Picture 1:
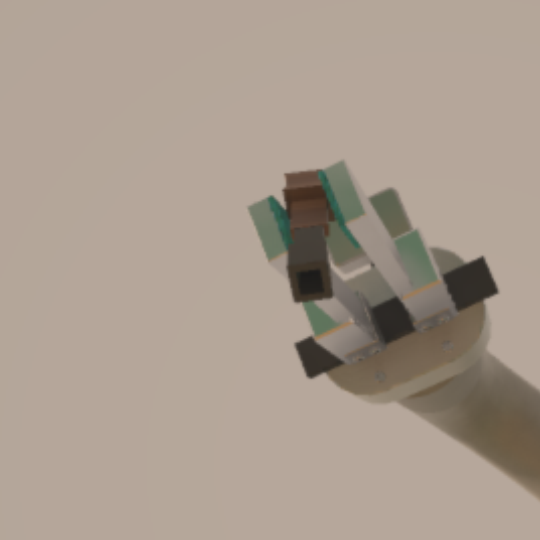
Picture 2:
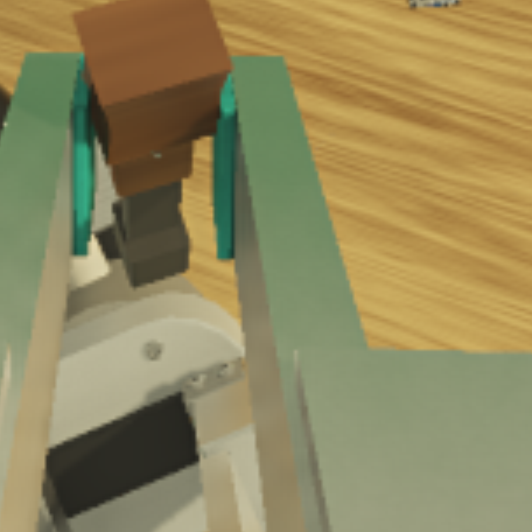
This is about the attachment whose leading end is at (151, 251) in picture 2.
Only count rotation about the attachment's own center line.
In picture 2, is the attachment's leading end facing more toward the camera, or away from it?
away

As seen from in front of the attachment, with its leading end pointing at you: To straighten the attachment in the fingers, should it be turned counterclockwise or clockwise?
counterclockwise

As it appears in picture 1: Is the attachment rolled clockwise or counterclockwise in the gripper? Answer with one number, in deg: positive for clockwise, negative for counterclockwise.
18

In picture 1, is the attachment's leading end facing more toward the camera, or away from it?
toward
